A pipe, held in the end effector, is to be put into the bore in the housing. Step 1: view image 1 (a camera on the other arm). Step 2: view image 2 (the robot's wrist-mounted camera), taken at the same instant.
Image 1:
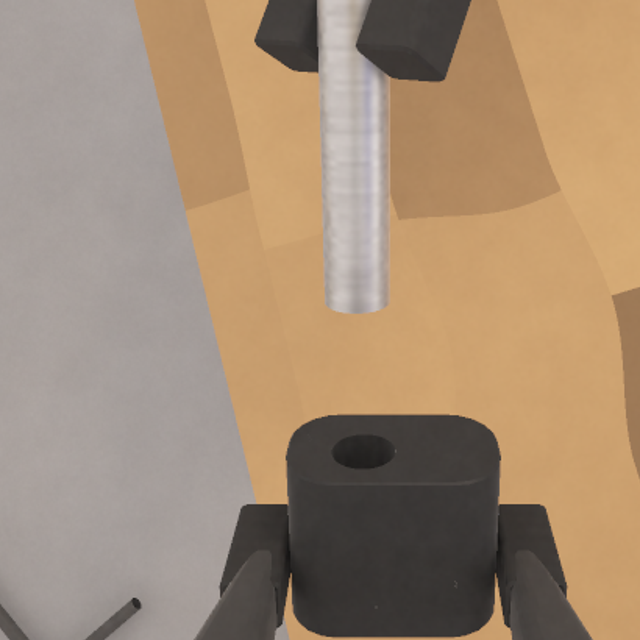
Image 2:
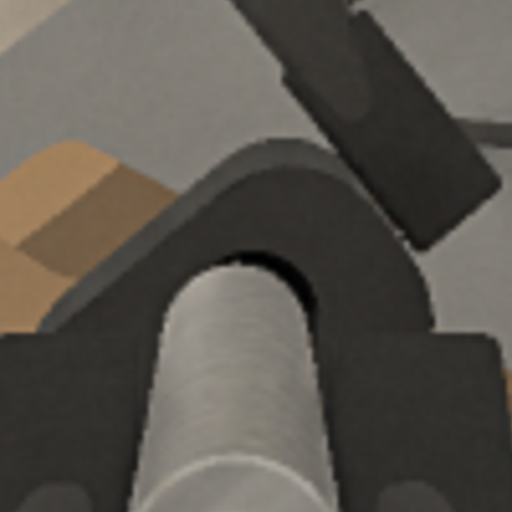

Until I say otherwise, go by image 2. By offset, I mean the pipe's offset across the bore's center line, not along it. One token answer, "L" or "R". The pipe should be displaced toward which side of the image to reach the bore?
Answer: R

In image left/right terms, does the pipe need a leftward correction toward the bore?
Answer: No

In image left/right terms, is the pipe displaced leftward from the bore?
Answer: Yes

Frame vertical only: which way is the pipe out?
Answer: Toward the top
